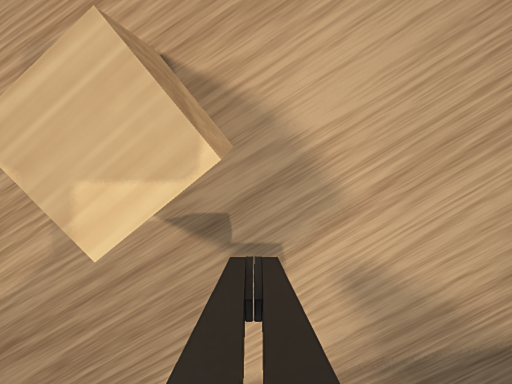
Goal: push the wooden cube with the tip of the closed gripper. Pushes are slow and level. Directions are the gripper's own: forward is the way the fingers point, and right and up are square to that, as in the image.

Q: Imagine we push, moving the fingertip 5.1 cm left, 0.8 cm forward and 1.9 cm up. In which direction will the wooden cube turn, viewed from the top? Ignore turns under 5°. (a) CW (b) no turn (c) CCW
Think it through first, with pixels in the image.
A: The push goes from (253, 266) to (92, 204).
In the image, it goes mostly left.
The center of mass is at (130, 140). Projected to the push's height, it's at (104, 144).
The push's line passes below the center of mass.
Pushing left, below the center of mass, turns it clockwise.
Answer: a

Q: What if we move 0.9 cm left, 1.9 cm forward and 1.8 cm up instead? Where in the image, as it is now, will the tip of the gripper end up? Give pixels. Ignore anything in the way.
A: (229, 188)

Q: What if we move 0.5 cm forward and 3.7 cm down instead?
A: (253, 319)

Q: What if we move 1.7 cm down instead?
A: (253, 299)

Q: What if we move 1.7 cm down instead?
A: (253, 298)

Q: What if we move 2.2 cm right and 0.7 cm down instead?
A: (319, 281)
